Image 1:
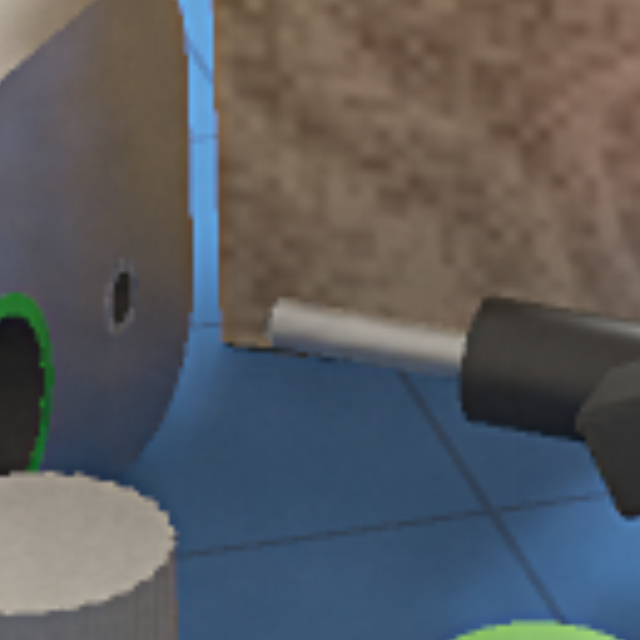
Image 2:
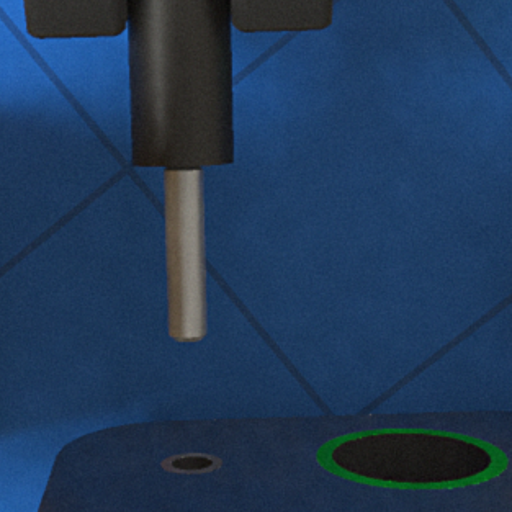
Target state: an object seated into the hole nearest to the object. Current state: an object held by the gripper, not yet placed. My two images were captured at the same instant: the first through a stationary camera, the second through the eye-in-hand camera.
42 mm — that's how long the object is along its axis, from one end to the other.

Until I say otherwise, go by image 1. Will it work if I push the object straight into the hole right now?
Yes. It's lined up and straight, so push it straight in.
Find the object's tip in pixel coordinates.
[272, 321]
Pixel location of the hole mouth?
[121, 297]
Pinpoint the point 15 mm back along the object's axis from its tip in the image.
[446, 352]
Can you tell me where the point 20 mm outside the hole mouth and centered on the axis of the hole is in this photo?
[349, 336]
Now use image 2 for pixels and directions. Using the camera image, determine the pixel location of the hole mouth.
[191, 463]
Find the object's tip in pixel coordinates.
[187, 339]
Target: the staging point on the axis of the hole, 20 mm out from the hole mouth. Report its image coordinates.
[185, 274]
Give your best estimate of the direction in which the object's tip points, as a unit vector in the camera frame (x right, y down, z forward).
[0.03, 0.99, 0.14]
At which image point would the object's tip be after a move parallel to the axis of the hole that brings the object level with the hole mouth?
[191, 463]
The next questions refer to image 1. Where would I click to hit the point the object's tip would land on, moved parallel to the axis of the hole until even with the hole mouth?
[120, 296]
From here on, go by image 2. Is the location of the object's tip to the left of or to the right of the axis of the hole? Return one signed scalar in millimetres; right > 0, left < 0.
0.0
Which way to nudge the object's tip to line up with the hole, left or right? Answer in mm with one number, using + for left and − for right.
0.0
